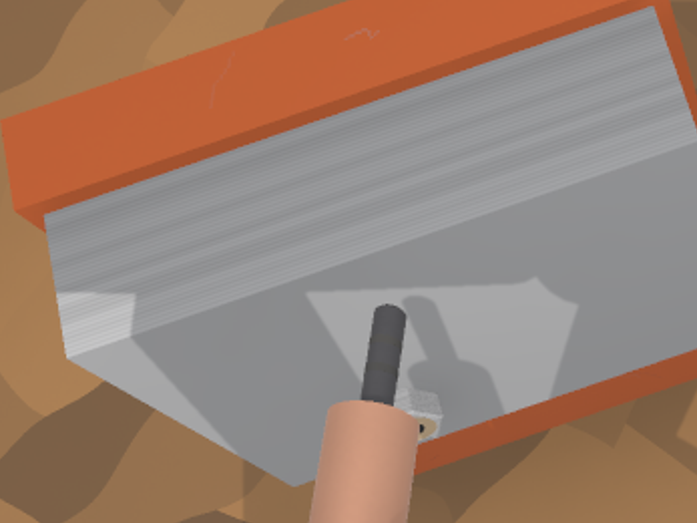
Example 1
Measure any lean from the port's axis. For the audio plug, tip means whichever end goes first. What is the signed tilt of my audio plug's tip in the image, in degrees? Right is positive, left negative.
18.9°
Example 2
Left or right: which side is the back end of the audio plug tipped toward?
Left
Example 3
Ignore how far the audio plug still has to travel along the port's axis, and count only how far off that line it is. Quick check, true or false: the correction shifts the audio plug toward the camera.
False
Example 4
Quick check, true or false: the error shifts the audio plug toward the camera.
True
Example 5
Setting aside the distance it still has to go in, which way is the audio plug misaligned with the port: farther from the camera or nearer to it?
Nearer
